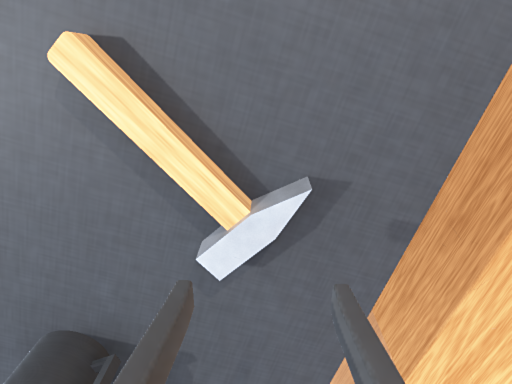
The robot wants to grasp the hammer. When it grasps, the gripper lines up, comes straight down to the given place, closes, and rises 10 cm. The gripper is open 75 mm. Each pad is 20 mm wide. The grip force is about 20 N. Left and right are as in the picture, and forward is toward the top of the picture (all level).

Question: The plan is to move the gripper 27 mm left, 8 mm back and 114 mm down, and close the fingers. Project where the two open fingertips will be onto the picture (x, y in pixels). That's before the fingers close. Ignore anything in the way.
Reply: (190, 214) and (274, 215)

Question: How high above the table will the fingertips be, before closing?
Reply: 4 mm

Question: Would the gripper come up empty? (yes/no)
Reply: yes
